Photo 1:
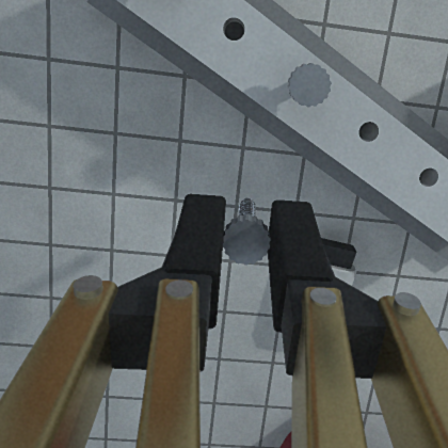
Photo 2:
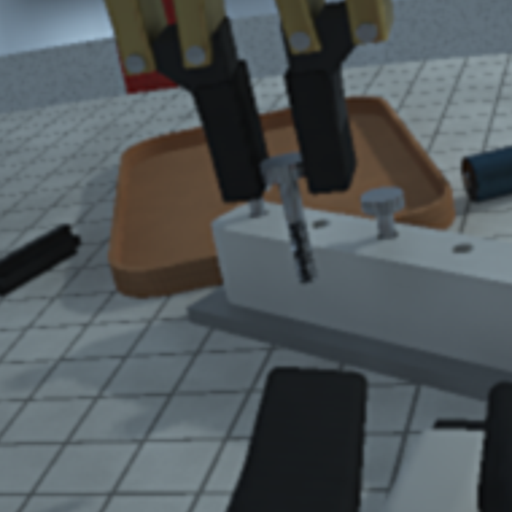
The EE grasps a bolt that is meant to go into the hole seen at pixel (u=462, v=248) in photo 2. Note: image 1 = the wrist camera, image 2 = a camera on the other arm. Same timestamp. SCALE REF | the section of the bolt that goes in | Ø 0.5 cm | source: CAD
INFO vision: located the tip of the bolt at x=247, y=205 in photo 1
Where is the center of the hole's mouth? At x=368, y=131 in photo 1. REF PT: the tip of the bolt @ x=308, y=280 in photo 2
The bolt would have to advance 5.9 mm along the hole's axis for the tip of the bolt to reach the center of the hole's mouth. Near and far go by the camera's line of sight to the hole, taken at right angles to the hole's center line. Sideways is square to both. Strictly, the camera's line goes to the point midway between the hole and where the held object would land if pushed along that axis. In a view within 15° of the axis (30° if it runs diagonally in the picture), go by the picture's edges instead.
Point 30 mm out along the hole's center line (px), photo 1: x=401, y=152
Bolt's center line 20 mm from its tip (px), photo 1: x=246, y=226
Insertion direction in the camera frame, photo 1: [-0.05, -0.29, 0.96]
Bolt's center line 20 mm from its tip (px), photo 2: x=292, y=206
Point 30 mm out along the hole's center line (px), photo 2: x=449, y=143
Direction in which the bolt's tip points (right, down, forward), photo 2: [0.14, 0.89, 0.44]
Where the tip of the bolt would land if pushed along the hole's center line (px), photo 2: x=312, y=300
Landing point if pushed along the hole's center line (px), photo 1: x=247, y=199
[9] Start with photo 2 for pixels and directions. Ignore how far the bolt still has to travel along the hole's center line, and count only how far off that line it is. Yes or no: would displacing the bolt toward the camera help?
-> No
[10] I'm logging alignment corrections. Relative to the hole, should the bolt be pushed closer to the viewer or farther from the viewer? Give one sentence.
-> It should be pushed farther from the viewer.
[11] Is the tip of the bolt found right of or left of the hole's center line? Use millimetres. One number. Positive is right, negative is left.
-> -41
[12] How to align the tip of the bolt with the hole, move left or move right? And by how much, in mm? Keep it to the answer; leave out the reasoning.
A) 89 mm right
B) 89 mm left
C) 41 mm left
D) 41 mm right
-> D
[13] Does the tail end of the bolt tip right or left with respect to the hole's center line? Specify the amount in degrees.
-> 1.2° left
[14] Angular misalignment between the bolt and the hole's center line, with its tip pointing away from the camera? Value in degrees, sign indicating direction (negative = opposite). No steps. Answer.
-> -2.4
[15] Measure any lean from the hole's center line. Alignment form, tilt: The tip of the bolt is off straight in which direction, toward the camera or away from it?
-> The tip is off straight by 2.4° toward the camera.
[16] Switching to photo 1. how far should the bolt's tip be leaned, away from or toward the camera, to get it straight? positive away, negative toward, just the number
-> -2.7°
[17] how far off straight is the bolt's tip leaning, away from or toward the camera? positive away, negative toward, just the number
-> +2.7°
